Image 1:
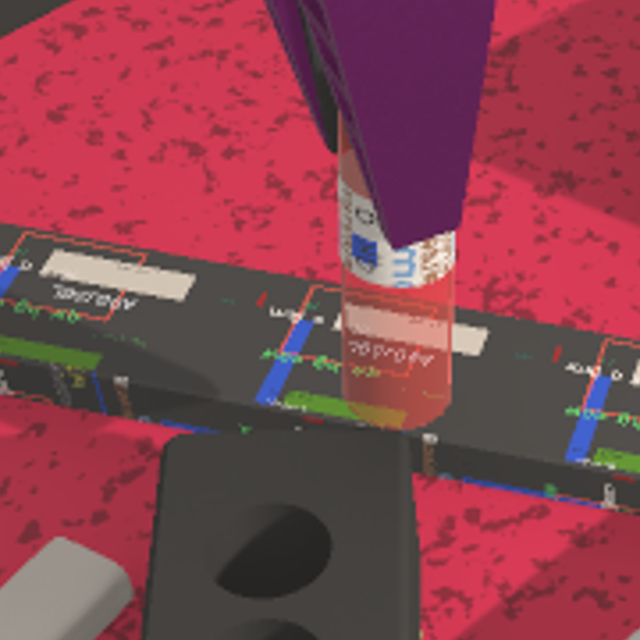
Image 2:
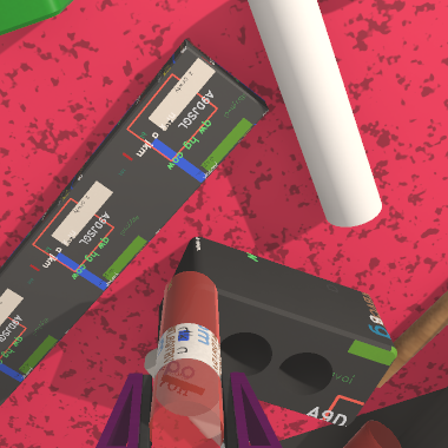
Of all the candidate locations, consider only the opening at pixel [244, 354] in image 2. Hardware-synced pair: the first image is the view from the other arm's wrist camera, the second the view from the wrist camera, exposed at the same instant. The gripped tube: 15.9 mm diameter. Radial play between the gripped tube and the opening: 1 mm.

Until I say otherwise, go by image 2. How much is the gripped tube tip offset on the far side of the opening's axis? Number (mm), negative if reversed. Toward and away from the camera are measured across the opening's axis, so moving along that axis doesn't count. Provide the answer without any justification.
-28.2

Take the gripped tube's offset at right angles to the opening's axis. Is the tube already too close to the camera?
Yes

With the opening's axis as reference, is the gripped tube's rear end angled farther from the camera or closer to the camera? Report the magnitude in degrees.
6.1° closer

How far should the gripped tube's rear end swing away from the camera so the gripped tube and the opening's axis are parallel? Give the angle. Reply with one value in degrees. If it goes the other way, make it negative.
6.1

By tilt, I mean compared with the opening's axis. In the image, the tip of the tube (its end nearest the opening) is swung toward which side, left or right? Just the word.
right

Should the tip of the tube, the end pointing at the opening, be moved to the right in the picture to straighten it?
No
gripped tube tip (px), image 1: [397, 398]
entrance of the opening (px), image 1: [268, 550]
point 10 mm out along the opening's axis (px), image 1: [258, 504]
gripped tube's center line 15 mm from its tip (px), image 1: [397, 320]
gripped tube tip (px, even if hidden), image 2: [190, 293]
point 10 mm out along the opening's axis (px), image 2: [247, 378]
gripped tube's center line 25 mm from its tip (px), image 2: [189, 345]
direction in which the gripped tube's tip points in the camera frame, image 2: [0.07, -0.27, 0.96]
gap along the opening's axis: 3.8 mm
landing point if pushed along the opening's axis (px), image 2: [190, 285]
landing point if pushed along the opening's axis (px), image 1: [399, 415]

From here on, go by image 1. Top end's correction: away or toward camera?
toward

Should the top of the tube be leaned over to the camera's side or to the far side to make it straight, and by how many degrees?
To the camera's side, 3.9 degrees.

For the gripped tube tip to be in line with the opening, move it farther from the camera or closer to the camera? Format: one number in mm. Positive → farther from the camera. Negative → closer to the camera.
-23.1

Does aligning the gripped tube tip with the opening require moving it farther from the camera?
no
